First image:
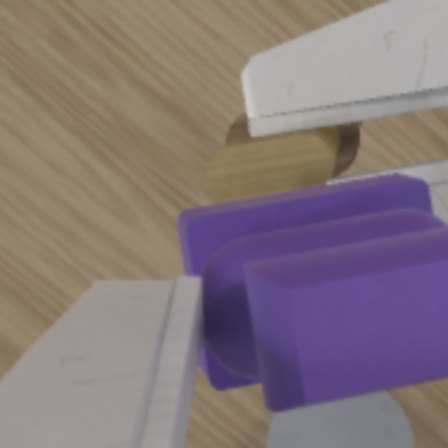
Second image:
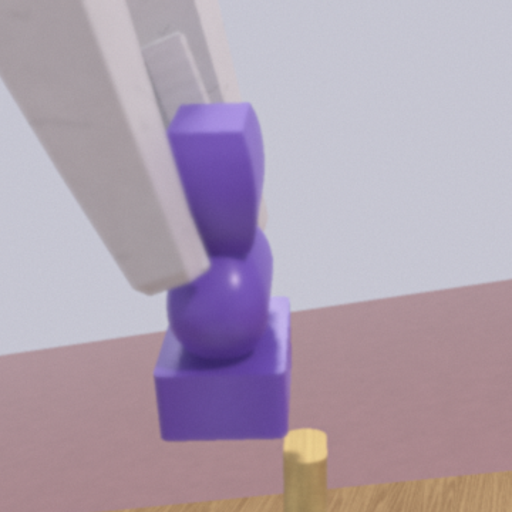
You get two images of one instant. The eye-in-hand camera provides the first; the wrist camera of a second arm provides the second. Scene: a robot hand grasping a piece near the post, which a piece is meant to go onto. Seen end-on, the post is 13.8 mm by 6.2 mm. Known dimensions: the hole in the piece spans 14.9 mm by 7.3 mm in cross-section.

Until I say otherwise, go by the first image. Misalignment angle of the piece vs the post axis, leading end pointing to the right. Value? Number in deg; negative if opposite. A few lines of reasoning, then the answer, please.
Leading end at (304, 271)
30 mm back along its center line: (363, 312)
If it were straight, that would be at (292, 315)
The difference has a component of 70.9 px to the right
At about 11.75 px/mm, that's 70.9 / 11.75 = 6.0 mm
Its tail end leans asin(6.0 / 30) = 12° that way, so its leading end points to the left
Final answer: -12

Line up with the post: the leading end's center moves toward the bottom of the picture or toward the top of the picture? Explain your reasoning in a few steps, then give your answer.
Leading end at (304, 271), post at (270, 169)
Gap along the axis ≈ 8.3 mm
Pushed straight on, it lands at (306, 261)
Its miss has a component of 92.6 px toward the bottom of the picture
Scale that way ≈ 9.34 px/mm
Offset = 92.6 / 9.34 = 9.9 mm
Final answer: Up

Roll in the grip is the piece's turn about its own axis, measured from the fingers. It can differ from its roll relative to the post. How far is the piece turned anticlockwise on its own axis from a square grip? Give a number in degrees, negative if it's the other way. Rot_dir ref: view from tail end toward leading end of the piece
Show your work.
Across its leading end, its midline runs from (291, 190) to (316, 352)
Square in the fingers, that would run from (304, 189) to (303, 353)
So it's rolled about 9° anticlockwise
Final answer: +9

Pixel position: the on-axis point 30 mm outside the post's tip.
(252, 190)

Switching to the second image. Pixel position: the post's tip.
(305, 445)

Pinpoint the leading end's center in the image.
(230, 395)

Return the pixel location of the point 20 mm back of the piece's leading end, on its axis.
(220, 263)

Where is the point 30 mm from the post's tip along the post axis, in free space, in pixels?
(304, 240)

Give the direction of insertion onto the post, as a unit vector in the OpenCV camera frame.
[0.00, 0.97, 0.26]

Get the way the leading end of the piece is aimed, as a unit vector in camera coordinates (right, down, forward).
[0.03, 0.90, 0.44]

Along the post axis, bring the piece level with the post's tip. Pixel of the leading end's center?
(232, 451)

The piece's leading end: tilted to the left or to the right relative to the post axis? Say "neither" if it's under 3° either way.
neither

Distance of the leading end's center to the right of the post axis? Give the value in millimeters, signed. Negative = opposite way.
-10.5

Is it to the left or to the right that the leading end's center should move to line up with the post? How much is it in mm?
Right, 10.5 mm
